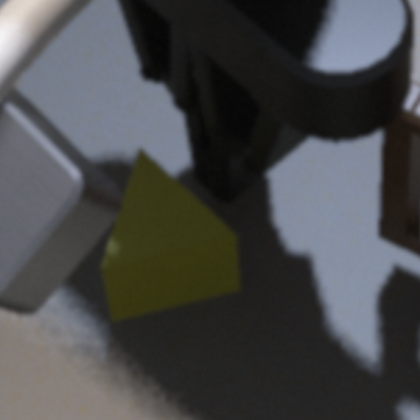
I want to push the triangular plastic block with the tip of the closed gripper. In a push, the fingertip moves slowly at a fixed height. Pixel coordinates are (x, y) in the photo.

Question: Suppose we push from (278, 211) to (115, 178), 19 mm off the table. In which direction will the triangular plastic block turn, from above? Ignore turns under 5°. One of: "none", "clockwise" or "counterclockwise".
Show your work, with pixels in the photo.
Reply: In the photo, it goes mostly left.
The center of mass is at (163, 244).
The push's line passes above the center of mass.
Pushing left, above the center of mass, turns it counterclockwise.
Answer: counterclockwise
